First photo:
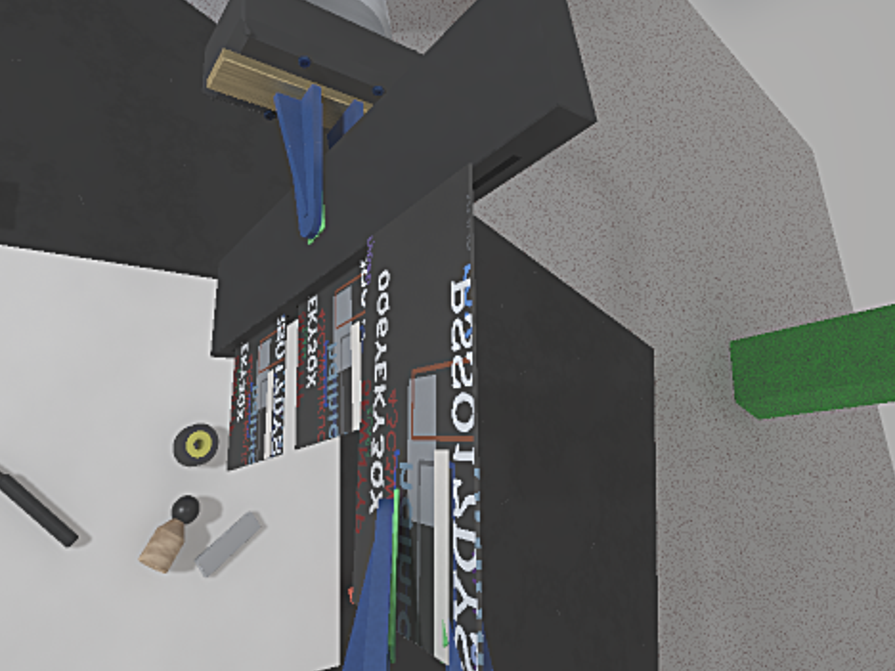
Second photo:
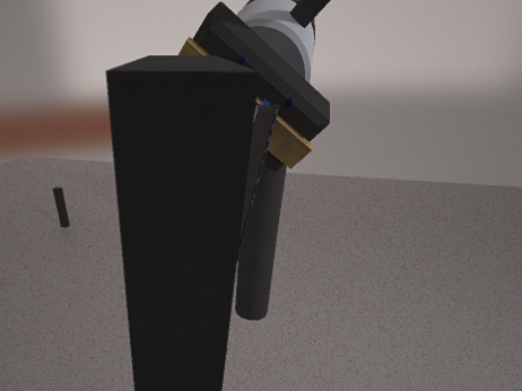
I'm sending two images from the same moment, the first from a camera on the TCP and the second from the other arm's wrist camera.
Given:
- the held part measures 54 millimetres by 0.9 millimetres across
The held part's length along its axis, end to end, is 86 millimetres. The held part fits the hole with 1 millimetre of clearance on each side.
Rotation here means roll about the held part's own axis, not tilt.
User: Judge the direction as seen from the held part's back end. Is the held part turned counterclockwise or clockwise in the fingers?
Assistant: Clockwise
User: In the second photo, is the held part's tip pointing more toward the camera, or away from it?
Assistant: Toward
